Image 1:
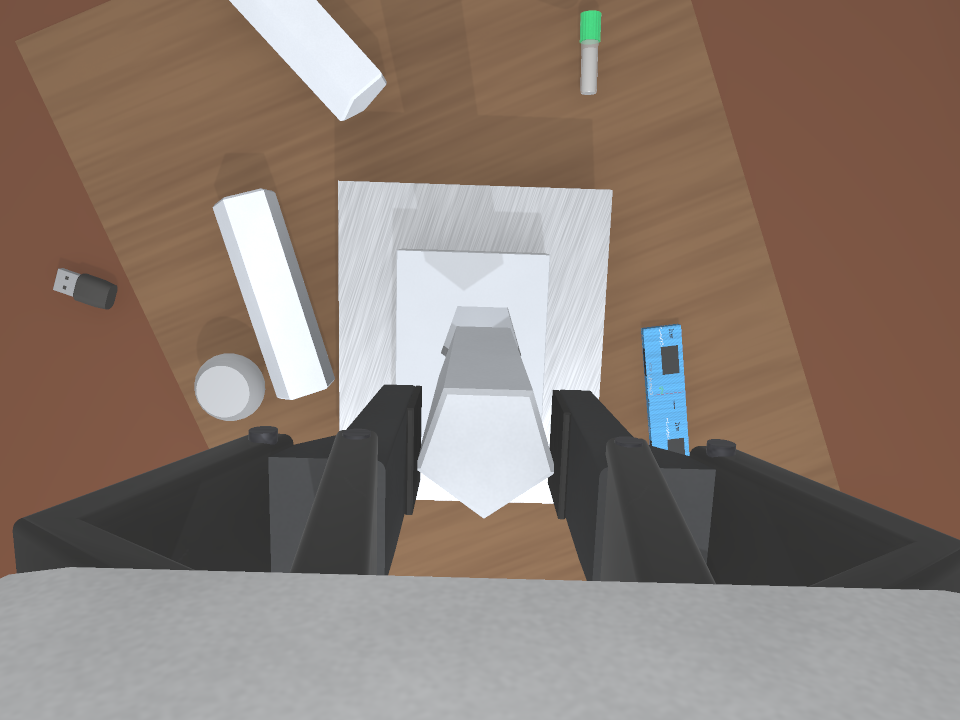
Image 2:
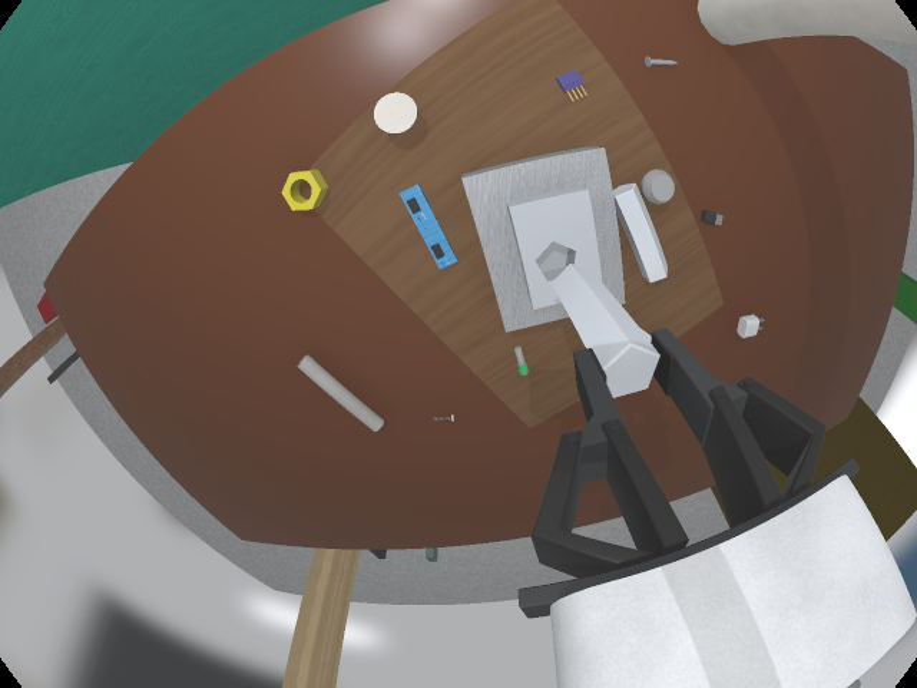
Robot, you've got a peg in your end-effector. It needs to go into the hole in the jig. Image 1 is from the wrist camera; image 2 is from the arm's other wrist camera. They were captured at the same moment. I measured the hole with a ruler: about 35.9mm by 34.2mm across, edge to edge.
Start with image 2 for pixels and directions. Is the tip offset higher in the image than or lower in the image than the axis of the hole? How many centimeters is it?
0.0 cm
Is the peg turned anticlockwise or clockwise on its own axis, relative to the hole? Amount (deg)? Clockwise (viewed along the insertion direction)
0°
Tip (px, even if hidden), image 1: (482, 362)
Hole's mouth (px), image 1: (481, 341)
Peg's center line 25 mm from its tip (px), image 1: (482, 376)
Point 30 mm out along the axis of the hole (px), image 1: (482, 352)
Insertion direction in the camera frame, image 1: [-0.01, -0.18, 0.98]
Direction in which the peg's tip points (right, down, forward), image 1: [-0.01, -0.18, 0.98]
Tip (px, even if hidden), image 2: (573, 284)
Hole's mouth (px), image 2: (557, 262)
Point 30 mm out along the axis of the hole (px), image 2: (566, 274)
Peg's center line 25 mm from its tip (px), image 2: (583, 299)
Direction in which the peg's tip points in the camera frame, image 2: [0.02, -0.53, 0.85]
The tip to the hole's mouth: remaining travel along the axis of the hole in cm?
Unclear from this far: roughly 3.8 to 6.9 cm. A closer look would help.
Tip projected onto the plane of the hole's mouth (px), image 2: (557, 261)
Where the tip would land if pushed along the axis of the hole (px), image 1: (481, 341)
